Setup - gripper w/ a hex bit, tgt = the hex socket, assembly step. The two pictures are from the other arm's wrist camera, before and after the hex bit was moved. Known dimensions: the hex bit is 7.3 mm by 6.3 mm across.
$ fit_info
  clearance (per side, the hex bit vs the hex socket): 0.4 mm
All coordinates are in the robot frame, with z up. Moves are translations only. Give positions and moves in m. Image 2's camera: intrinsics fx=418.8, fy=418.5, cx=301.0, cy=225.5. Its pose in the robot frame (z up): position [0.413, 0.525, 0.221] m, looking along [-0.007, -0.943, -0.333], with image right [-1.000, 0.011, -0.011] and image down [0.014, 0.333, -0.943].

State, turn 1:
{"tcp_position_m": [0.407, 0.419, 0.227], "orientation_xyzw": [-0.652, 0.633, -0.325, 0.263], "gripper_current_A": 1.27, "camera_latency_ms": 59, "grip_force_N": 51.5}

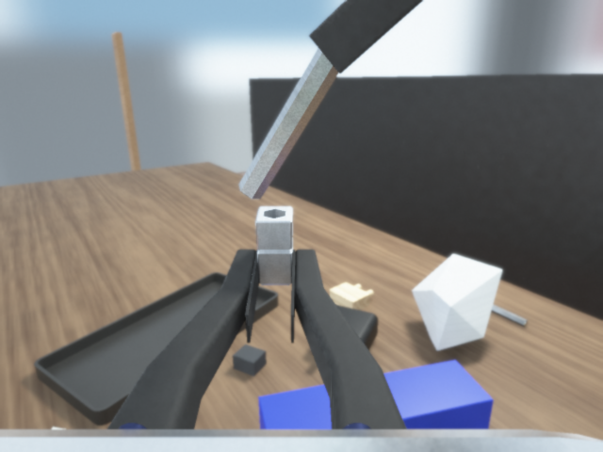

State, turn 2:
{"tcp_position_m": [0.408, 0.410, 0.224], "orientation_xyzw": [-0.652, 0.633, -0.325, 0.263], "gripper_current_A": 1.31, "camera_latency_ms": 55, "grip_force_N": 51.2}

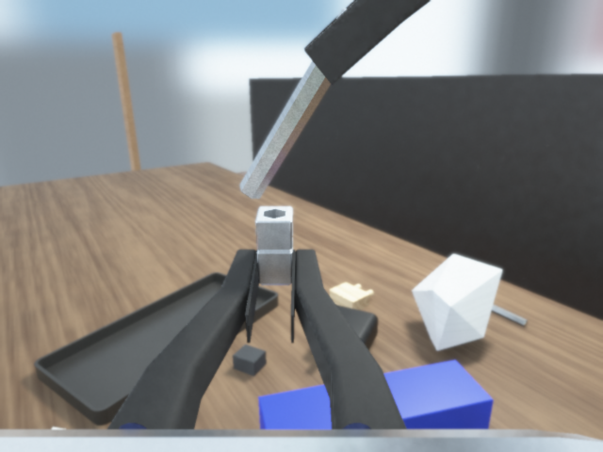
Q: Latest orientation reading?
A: [-0.652, 0.633, -0.325, 0.263]
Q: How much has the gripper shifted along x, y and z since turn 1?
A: [0.001, -0.009, -0.003]
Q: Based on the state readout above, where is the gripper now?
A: [0.408, 0.410, 0.224]
